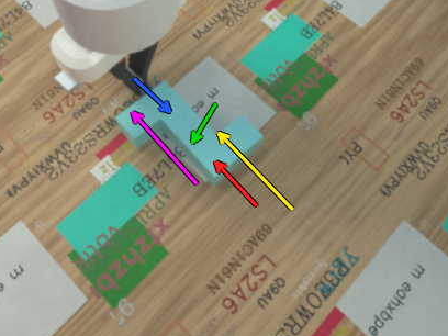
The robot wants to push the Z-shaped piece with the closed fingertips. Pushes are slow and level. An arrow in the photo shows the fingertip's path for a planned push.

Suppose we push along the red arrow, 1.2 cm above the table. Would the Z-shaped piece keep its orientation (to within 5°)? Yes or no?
Yes
